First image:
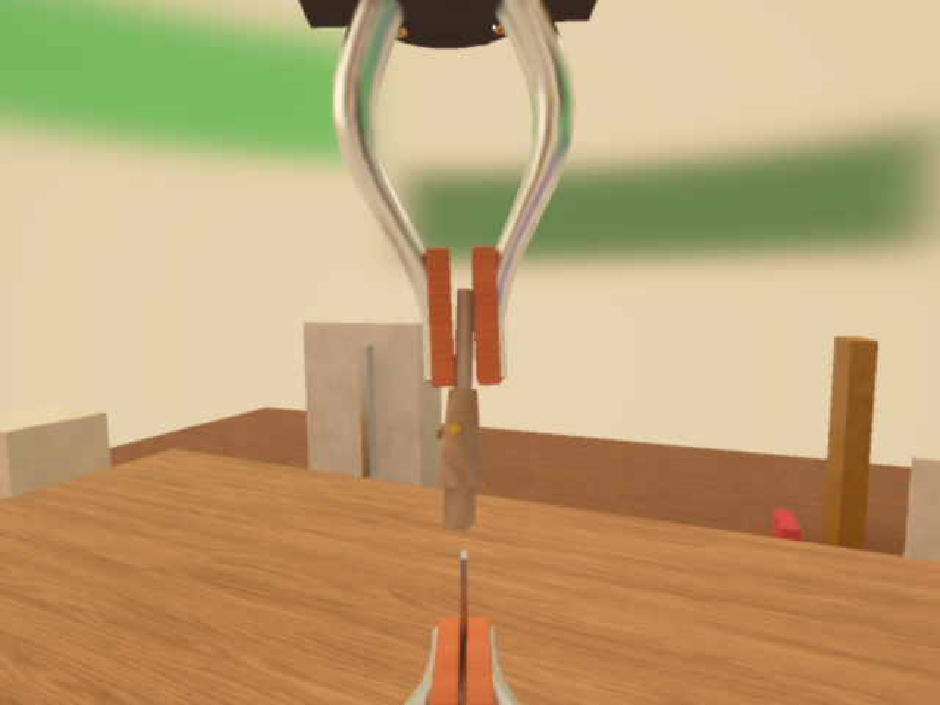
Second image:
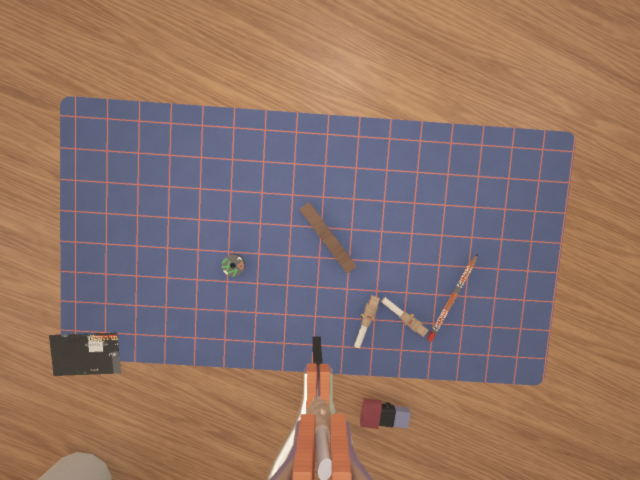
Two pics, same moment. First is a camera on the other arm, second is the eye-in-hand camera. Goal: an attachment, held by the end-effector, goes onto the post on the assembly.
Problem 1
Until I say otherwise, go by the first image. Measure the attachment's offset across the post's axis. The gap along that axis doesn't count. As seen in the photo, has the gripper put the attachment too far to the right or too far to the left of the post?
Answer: It has put it too far to the left.
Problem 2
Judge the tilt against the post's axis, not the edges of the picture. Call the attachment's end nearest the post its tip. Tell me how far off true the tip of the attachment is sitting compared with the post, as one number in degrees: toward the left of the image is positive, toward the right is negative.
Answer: 2°
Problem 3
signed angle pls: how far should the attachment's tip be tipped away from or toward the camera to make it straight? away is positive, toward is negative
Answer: +9°
